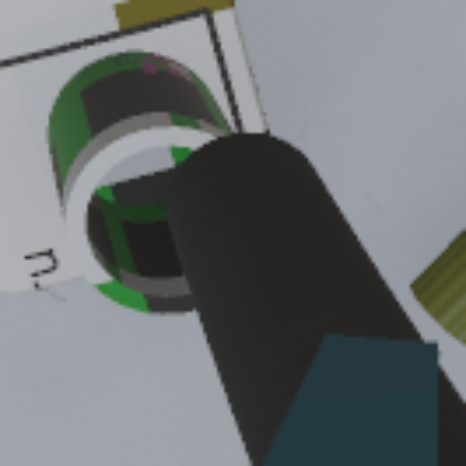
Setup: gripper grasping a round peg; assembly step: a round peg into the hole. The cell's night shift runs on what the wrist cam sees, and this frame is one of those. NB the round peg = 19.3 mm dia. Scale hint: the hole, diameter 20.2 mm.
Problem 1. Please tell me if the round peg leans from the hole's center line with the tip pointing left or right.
Right
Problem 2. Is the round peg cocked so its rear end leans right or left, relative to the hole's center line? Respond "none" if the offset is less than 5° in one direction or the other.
none
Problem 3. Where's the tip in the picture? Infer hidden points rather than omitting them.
[245, 205]
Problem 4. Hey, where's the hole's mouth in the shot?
[169, 223]
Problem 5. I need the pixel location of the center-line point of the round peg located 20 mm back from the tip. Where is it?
[279, 277]
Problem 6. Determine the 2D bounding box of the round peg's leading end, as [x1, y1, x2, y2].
[166, 132, 323, 274]
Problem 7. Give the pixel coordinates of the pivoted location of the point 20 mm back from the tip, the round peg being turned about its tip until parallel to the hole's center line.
[283, 274]
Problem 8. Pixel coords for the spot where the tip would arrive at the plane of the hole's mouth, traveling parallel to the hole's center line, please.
[244, 203]
